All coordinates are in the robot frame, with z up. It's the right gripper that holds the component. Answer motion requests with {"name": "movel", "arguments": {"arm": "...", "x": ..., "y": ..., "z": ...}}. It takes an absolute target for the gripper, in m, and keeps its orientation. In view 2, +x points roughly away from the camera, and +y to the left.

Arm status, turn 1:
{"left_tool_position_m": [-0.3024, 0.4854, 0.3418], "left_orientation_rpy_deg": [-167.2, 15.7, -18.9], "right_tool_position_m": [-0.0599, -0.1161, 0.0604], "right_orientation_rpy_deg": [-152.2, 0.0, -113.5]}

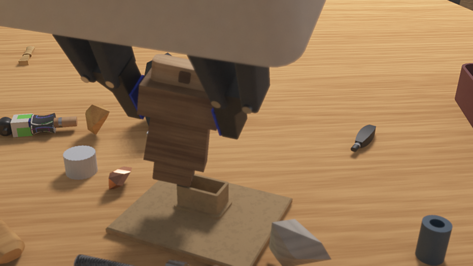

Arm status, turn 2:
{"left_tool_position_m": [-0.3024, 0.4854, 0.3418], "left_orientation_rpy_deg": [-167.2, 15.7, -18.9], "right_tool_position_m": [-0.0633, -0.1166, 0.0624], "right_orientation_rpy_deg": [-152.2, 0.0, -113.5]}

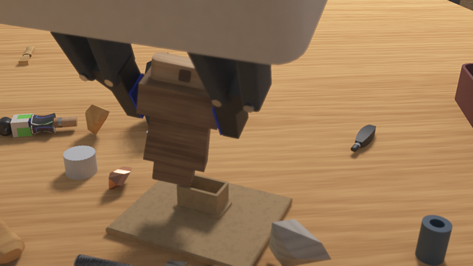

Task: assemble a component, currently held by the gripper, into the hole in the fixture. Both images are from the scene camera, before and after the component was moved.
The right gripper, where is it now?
[-0.0633, -0.1166, 0.0624]
